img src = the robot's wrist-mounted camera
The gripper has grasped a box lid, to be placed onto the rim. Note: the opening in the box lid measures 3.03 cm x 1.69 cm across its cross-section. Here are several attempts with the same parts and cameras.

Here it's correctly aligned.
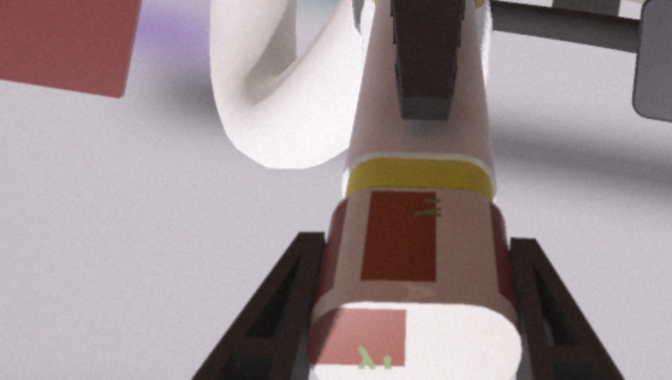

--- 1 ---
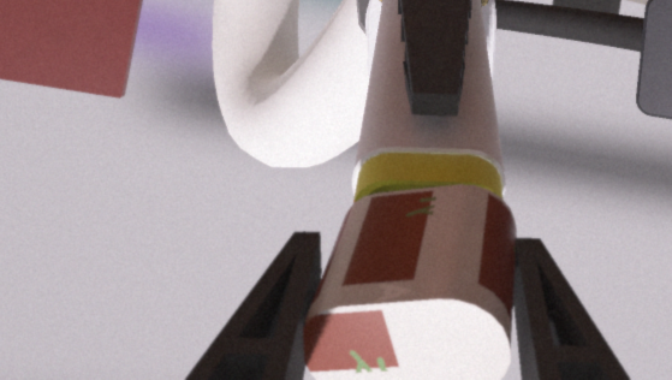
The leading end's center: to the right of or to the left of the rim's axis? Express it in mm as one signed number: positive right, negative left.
+0.1
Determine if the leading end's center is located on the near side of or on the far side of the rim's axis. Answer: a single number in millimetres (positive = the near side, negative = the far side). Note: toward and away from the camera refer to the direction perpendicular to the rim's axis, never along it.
0.0

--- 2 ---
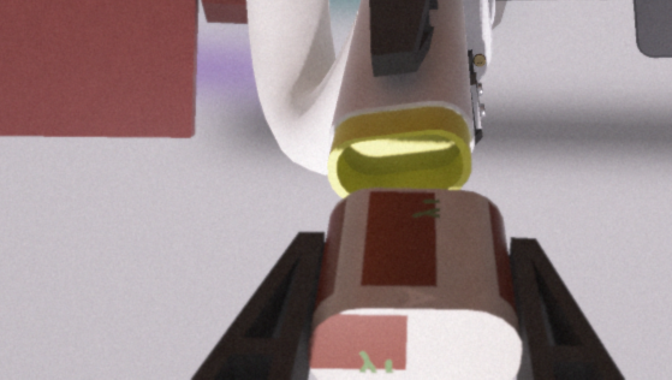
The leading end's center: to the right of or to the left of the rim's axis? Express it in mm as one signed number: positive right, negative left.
+4.0
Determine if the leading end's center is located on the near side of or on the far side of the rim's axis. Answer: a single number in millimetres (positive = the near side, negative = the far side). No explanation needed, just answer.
-3.3

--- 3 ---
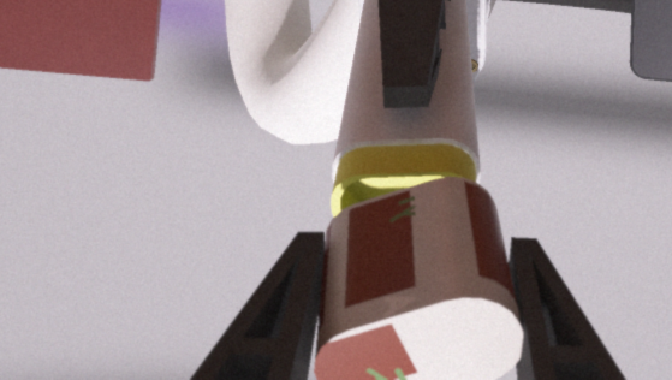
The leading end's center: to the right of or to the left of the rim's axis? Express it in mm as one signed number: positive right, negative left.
+1.6
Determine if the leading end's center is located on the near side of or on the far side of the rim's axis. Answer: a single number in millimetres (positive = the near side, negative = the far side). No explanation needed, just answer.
+2.7

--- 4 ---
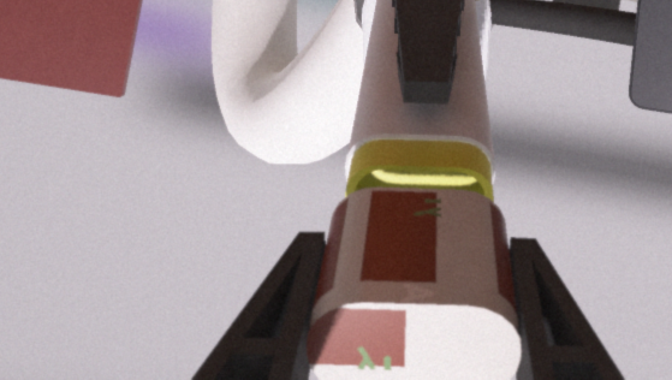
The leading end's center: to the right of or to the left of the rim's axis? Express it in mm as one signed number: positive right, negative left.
0.0
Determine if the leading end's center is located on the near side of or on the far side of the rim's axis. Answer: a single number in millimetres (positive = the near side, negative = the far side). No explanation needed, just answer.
-0.4
